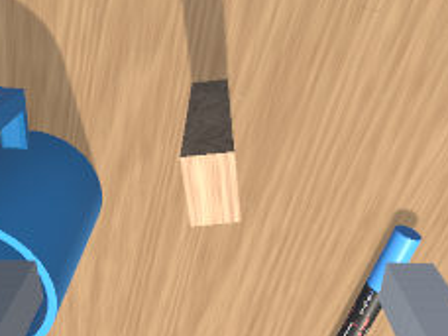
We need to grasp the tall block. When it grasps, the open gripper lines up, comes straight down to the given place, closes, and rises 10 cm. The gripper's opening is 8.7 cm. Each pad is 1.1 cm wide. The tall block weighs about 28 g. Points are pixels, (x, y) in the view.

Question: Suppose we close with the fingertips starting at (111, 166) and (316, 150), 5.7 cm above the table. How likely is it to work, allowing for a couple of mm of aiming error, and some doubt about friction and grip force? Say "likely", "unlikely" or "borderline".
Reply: likely
